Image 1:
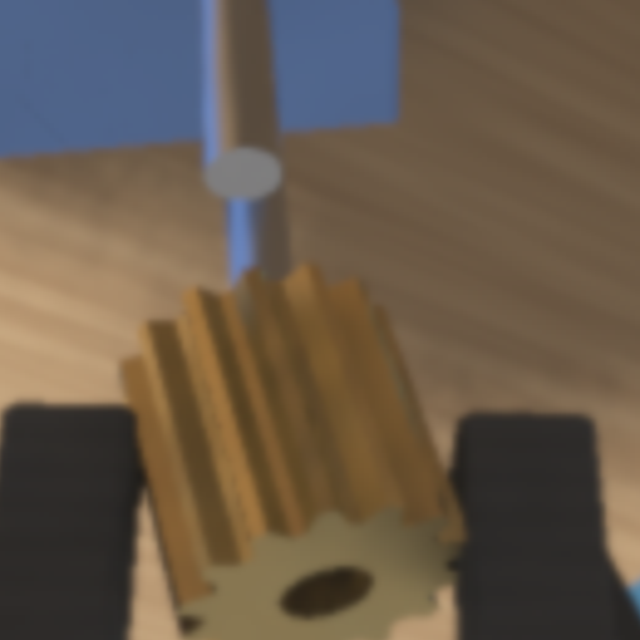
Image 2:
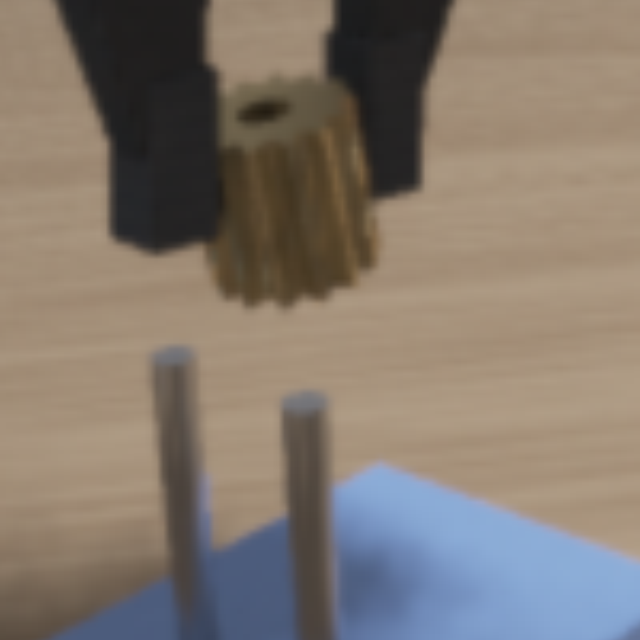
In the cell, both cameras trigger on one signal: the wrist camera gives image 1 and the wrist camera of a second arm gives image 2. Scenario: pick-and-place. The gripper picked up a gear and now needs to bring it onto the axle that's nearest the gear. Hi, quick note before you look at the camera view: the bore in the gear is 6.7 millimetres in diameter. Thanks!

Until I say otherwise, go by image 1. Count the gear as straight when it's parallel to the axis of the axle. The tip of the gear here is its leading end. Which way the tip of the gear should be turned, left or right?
It should be turned to the right.
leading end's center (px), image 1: [253, 356]
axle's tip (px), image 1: [243, 174]
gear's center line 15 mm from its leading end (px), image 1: [304, 521]
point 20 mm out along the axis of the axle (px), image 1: [254, 374]
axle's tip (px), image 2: [305, 401]
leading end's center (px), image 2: [296, 265]
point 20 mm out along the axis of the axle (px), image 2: [296, 252]
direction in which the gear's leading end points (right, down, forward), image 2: [0.16, 0.75, 0.64]
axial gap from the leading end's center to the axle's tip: 18.3 mm
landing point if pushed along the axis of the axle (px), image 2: [304, 401]
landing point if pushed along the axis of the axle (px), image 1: [243, 175]
